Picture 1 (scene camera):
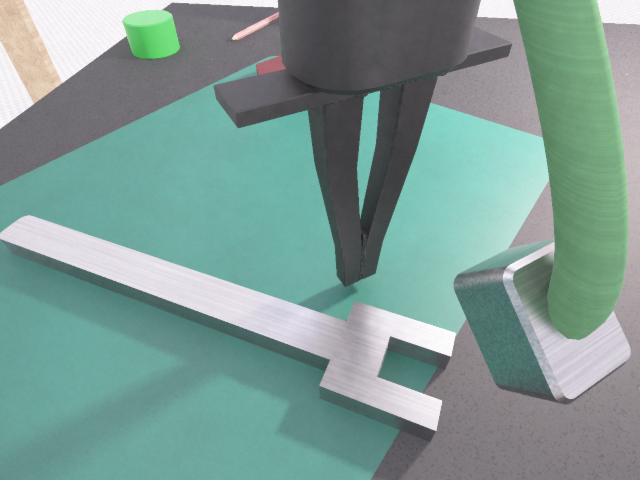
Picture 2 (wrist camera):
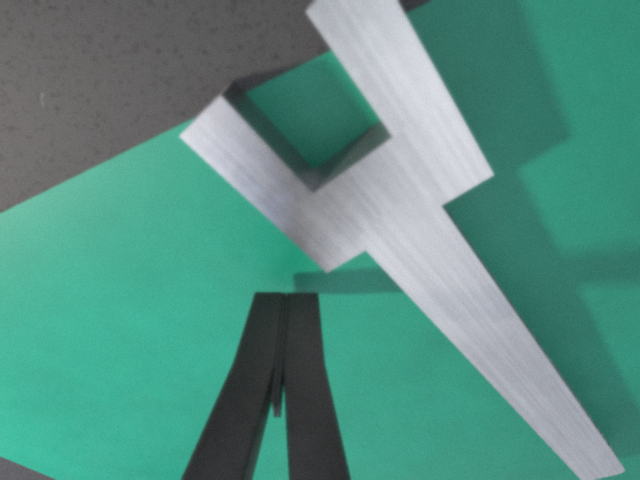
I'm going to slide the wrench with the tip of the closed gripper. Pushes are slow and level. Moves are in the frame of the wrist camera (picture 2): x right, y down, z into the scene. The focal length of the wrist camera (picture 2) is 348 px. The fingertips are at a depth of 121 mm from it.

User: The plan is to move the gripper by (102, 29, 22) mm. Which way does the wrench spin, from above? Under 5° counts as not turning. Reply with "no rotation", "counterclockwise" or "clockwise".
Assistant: no rotation
